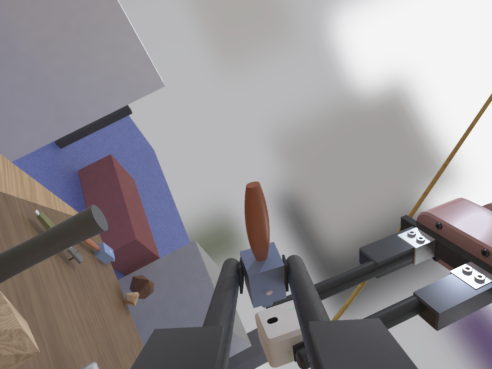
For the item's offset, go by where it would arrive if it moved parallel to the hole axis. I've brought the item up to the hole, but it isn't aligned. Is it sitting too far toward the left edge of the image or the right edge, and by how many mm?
The left edge, 1.3 mm

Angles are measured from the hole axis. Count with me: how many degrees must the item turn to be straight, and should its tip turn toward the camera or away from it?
14 degrees, toward the camera.

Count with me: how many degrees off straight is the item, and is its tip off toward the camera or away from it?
14 degrees, away from the camera.

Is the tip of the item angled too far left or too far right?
Too far left

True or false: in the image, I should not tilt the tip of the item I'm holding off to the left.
True

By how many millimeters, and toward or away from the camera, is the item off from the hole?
8.9 mm toward the camera.

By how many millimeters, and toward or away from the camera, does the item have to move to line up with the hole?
8.9 mm away from the camera.
